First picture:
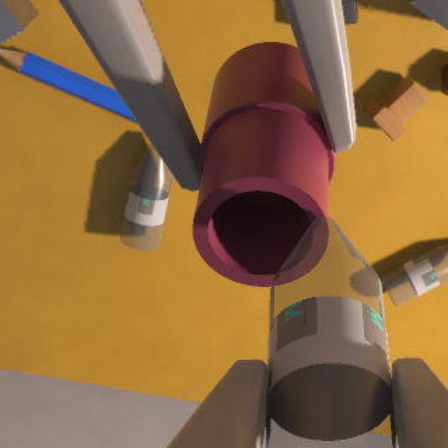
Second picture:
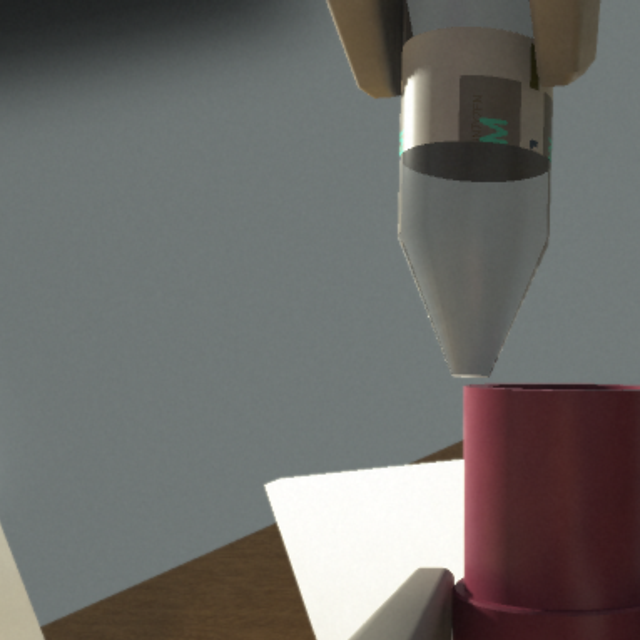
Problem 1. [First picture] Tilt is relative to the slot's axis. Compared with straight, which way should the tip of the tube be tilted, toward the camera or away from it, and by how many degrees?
Away from the camera, 6°
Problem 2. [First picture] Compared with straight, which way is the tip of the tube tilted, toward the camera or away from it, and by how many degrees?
Toward the camera, 6°
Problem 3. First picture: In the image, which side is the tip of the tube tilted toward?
Left
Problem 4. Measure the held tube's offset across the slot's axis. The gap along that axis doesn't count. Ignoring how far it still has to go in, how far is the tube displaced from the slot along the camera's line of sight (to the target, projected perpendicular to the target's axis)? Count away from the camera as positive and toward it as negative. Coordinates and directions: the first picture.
-3.5 mm
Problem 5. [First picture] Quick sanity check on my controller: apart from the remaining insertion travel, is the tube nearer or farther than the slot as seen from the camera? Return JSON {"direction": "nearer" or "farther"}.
{"direction": "nearer"}
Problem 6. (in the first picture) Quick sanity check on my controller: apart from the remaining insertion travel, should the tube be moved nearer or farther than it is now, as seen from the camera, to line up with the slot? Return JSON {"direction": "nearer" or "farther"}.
{"direction": "farther"}
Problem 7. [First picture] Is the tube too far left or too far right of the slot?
right
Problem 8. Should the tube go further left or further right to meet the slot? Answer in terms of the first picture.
left
